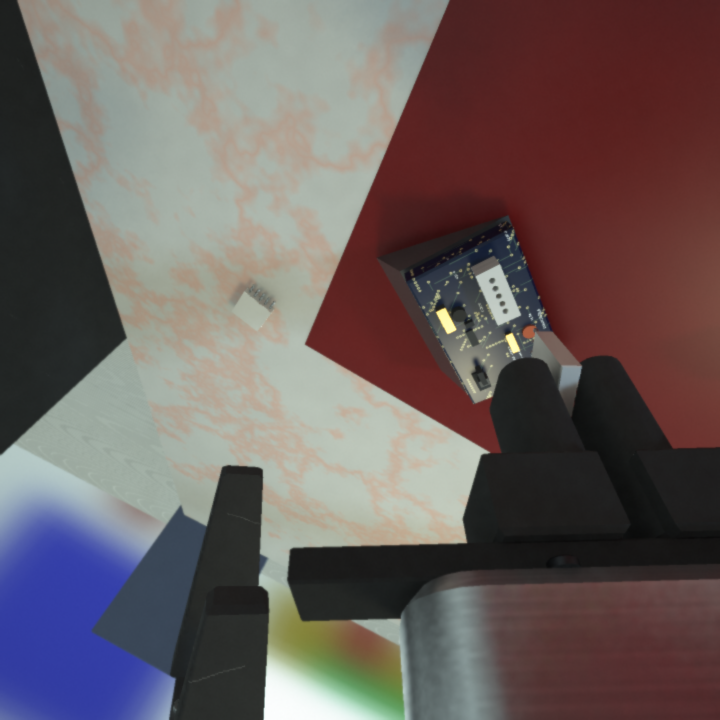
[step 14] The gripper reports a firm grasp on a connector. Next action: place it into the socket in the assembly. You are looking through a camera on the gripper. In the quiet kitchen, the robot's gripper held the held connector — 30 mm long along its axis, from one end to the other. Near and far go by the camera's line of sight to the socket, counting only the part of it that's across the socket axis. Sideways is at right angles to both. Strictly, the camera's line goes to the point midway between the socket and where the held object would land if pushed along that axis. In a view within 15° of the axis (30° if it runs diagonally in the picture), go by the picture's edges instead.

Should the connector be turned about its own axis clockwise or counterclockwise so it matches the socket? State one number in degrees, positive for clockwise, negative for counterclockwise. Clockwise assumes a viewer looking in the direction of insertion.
-28

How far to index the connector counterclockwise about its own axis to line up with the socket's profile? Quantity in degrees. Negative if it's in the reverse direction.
28

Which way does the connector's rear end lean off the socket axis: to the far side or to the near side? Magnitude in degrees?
12° to the near side

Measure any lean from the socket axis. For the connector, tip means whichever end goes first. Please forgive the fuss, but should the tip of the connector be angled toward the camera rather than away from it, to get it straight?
Yes

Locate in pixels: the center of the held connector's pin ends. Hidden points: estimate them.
[532, 352]

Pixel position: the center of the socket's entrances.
[498, 296]

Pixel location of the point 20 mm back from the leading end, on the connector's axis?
[552, 382]

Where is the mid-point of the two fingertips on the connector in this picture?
[550, 387]

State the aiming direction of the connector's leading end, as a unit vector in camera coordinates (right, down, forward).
[0.09, -0.40, 0.91]

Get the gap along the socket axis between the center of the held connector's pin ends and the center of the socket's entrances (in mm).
37.5

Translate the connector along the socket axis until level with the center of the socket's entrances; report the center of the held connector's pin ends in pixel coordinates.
[499, 296]

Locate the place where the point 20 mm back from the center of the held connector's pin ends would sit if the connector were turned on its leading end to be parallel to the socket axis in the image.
[556, 394]
